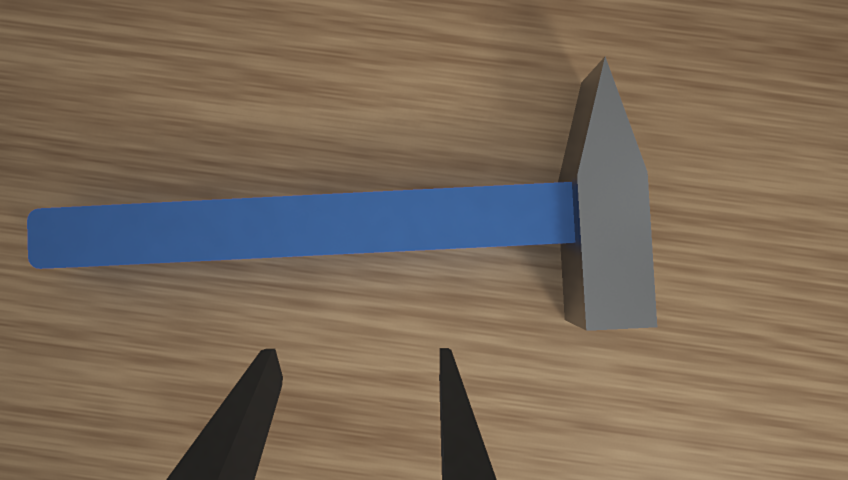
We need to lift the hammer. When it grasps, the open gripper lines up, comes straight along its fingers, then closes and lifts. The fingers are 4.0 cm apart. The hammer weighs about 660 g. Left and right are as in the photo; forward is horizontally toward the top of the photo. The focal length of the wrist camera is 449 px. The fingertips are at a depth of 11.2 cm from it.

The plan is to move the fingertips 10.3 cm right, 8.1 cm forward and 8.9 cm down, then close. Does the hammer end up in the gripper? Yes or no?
No

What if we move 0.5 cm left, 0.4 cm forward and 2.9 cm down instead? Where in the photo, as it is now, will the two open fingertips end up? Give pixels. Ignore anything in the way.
(293, 326) and (420, 326)

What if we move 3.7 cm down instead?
(316, 334) and (436, 334)
